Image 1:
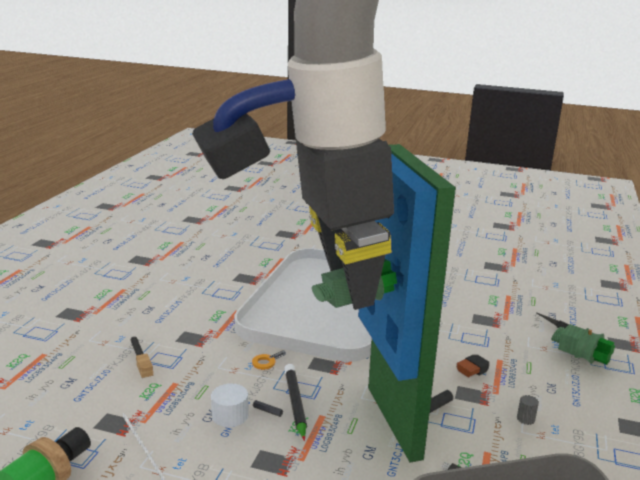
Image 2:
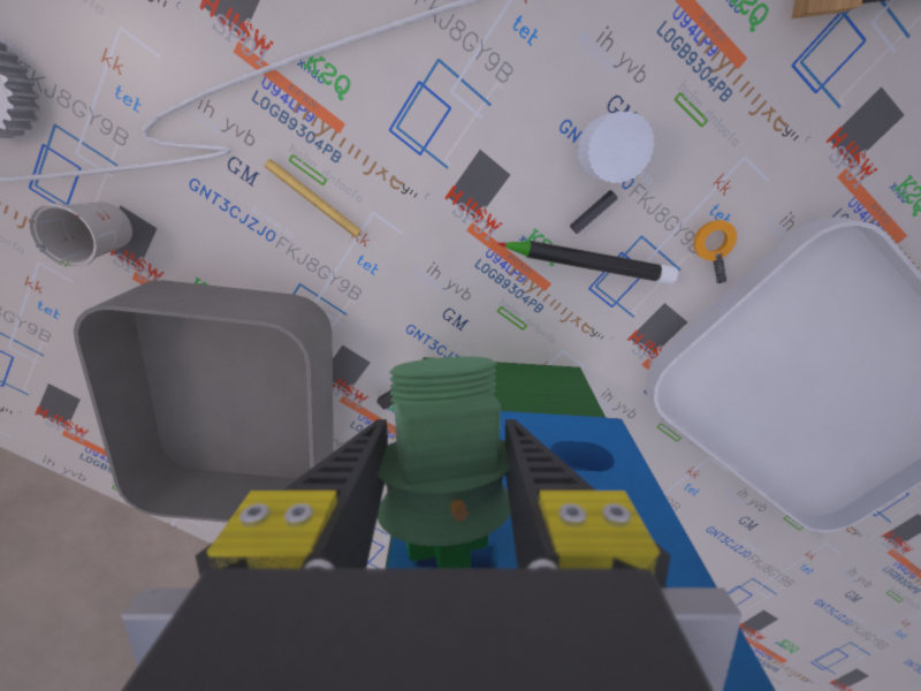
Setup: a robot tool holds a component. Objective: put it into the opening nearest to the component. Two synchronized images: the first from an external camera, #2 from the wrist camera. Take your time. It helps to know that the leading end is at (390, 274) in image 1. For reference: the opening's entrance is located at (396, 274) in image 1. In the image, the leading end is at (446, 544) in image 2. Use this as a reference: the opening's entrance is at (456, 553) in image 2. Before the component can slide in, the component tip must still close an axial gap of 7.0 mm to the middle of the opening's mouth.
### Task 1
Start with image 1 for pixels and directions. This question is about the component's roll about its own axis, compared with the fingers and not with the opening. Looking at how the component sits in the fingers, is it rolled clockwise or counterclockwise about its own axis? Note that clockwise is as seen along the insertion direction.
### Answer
Counterclockwise
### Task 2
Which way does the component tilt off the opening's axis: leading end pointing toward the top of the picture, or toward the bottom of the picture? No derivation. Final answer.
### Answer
Up
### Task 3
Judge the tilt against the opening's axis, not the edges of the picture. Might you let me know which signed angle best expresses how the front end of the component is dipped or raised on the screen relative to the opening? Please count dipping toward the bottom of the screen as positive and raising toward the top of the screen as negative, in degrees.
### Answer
-8°
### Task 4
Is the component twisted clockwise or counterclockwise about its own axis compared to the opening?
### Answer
Counterclockwise
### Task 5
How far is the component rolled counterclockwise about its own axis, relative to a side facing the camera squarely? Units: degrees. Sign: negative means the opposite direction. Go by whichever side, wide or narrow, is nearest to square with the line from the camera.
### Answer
-18
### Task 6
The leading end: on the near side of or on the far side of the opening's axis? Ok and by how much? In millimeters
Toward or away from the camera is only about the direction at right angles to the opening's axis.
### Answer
Near side, 4.3 mm
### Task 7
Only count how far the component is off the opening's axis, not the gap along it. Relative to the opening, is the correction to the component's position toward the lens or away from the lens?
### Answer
Away from the lens
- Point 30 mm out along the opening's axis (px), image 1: (361, 278)
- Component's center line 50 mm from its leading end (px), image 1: (331, 289)
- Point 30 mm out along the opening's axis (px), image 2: (462, 484)
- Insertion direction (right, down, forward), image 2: [-0.07, 0.90, 0.42]
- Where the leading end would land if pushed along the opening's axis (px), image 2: (445, 559)
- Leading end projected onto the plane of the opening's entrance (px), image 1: (398, 273)
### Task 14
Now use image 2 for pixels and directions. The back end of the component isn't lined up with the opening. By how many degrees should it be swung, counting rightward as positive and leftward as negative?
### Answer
+4°
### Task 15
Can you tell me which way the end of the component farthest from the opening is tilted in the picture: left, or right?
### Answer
Left
